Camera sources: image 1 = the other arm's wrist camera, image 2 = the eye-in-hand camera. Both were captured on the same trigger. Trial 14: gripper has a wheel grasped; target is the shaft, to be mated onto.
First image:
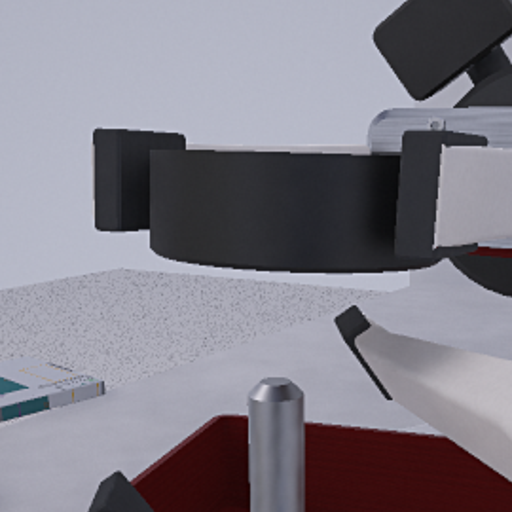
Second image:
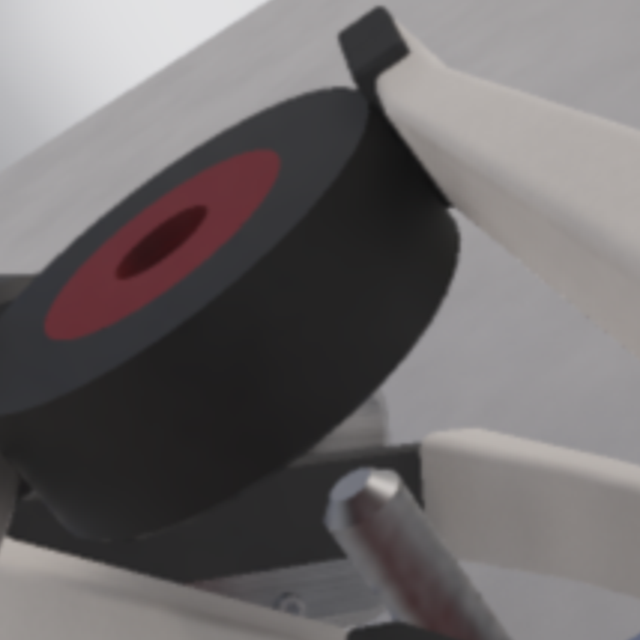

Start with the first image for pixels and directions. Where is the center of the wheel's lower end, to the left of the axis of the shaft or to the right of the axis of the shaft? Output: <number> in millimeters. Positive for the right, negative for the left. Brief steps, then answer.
Leading end at (295, 254), shaft at (275, 381)
Gap along the axis ≈ 18.8 mm
Pushed straight on, it lands at (296, 367)
Its miss has a component of 20.9 px to the right
Scale that way ≈ 6.22 px/mm
Offset = 20.9 / 6.22 = 3.4 mm
Answer: 3.4

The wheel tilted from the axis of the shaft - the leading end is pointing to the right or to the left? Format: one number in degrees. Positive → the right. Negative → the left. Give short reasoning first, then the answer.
Leading end at (295, 254)
10 mm back along its center line: (298, 190)
If it were straight, that would be at (294, 190)
The difference has a component of 3.3 px to the right
At about 6.4 px/mm, that's 3.3 / 6.4 = 0.5 mm
Its top leans asin(0.5 / 10) = 3° that way, so its leading end points to the left
Answer: -3

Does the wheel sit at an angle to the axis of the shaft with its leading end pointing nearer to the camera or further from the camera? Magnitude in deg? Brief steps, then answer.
If it were straight, the wheel would be seen about 83° from end-on
It's seen about 84° from end-on
Its top leans 84 - 83 = 1° further from the camera, so its leading end points nearer to the camera
Answer: nearer, 1°

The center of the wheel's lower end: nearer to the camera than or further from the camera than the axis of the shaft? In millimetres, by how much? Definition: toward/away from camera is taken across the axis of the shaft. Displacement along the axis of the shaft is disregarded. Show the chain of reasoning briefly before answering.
The first image: leading end at (295, 254), shaft at (275, 381)
The second image: leading end at (258, 366), shaft at (350, 484)
Let g be the gap along the axis, d the offset away from the first image's camera, and s the offset to the right in the first image
s ≈ 3.4 mm
In the first image it looks 20.2 mm out along the axis: 0.96 g + 0.28 d = 20.2
In the second image it looks 13.7 mm out along the axis: 0.91 g - 0.38 d - 0.13 s = 13.7
Solving: g = 18.8 mm, d = 7.8 mm
Answer: further, 7.8 mm
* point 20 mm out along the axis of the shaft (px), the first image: (273, 253)
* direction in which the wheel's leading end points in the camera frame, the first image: [-0.03, 0.97, 0.24]
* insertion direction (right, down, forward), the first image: [0.02, 0.97, 0.25]
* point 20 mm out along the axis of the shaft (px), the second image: (240, 329)
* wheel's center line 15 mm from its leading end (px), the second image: (163, 245)
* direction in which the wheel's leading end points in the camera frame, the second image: [0.59, 0.78, 0.21]
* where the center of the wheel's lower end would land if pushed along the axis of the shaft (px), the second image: (366, 518)

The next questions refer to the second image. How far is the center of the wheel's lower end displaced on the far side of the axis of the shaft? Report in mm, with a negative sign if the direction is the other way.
-8.6

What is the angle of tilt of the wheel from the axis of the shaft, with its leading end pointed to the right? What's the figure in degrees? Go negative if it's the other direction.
3
